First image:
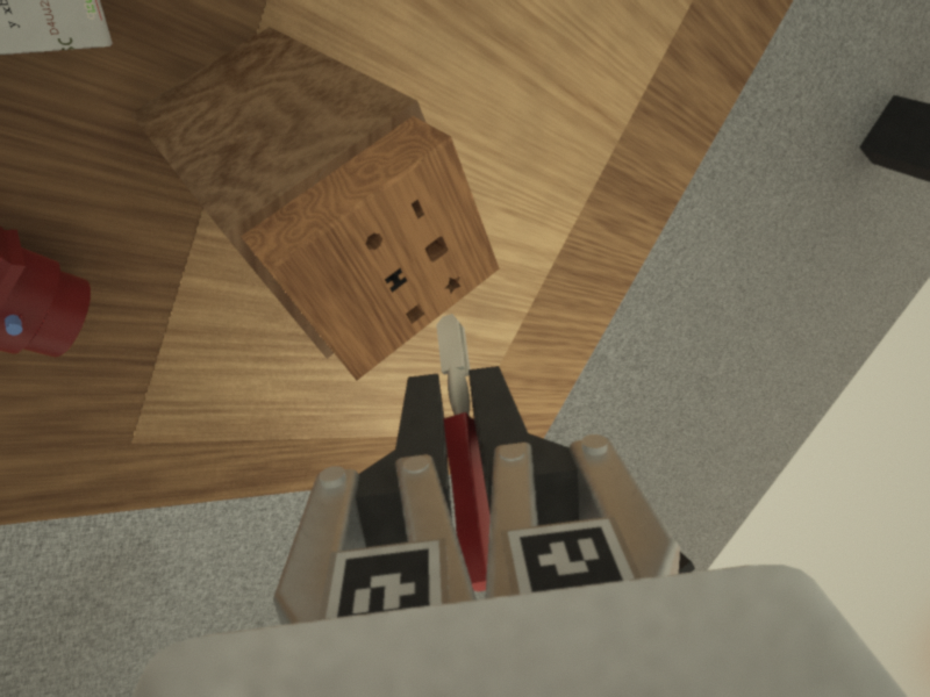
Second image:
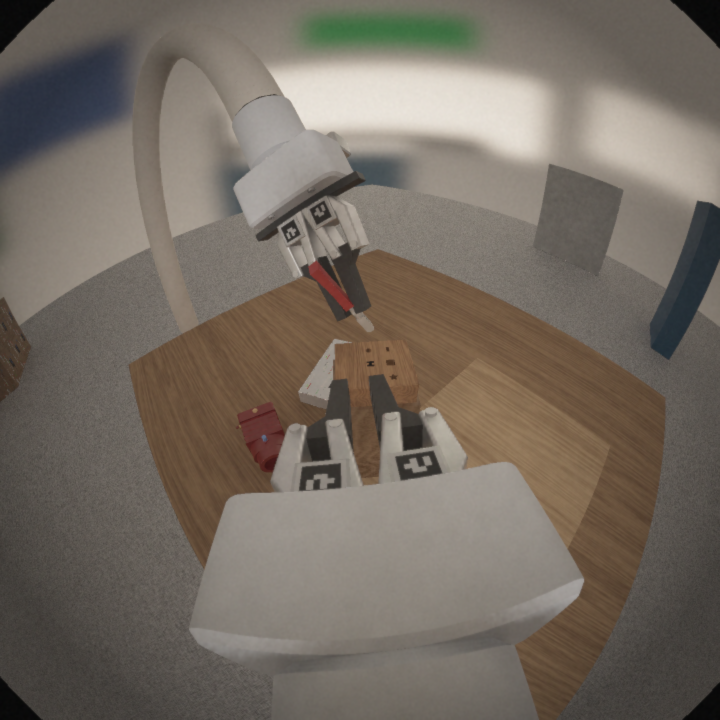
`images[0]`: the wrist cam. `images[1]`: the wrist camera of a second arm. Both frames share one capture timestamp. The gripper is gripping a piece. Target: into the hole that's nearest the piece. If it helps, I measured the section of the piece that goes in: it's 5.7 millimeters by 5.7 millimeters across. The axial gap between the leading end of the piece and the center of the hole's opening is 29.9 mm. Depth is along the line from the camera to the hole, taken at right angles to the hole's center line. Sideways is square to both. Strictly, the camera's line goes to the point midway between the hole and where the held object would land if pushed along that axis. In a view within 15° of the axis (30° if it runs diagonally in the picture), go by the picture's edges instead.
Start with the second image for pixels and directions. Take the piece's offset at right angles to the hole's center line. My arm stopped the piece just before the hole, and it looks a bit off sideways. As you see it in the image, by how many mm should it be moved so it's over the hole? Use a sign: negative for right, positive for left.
+0.8 mm

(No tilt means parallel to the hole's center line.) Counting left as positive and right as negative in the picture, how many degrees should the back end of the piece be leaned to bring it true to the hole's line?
-31°

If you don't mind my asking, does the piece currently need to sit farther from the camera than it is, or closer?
closer

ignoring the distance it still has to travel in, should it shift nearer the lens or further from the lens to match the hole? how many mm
nearer the lens, 4.3 mm

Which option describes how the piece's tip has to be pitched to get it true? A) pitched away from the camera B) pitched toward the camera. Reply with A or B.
B

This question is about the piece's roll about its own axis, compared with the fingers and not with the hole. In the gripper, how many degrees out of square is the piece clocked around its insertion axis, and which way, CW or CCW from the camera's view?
20° CCW

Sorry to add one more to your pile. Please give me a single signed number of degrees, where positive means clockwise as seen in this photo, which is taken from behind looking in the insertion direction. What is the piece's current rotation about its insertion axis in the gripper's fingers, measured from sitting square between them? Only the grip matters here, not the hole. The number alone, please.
-20

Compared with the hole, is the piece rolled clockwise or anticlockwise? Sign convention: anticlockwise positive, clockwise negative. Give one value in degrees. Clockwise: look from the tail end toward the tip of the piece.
8

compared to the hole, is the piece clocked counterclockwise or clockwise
counterclockwise
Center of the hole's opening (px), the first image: (396, 280)
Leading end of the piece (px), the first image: (449, 317)
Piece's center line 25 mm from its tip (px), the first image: (459, 402)
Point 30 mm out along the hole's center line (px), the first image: (451, 330)
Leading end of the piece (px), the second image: (371, 329)
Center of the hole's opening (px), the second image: (370, 363)
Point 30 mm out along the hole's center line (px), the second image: (370, 333)
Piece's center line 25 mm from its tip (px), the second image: (352, 309)
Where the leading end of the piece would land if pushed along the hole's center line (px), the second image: (371, 360)
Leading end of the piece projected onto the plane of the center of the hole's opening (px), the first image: (394, 268)
